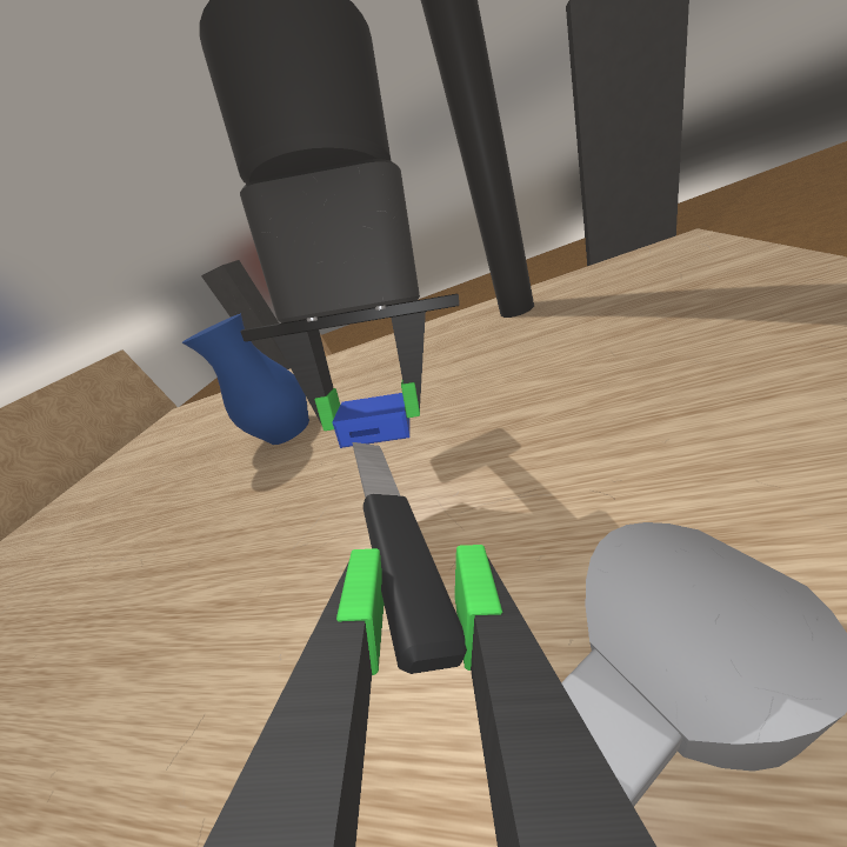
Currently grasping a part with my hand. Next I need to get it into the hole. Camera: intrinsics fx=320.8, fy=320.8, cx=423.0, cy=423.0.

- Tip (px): [366, 444]
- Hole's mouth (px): [364, 432]
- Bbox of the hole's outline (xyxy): [348, 427, 380, 437]
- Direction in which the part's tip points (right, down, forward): [-0.30, -0.39, 0.87]
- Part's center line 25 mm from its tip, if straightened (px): [359, 473]
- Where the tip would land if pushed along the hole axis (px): [369, 432]
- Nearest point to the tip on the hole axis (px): [361, 444]

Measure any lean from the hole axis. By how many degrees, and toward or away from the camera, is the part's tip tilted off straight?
7 degrees, away from the camera.

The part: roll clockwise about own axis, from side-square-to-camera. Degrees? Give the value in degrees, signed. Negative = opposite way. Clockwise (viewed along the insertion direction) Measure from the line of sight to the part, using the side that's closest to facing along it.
29

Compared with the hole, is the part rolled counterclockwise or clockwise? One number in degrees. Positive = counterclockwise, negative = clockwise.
-26

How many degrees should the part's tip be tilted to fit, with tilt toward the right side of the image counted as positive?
14°

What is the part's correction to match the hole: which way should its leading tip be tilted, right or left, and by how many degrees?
Right, 14 degrees

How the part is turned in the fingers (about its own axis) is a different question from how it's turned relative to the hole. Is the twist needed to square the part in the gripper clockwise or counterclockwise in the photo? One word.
counterclockwise

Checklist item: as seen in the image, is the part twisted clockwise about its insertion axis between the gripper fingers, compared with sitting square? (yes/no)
Yes
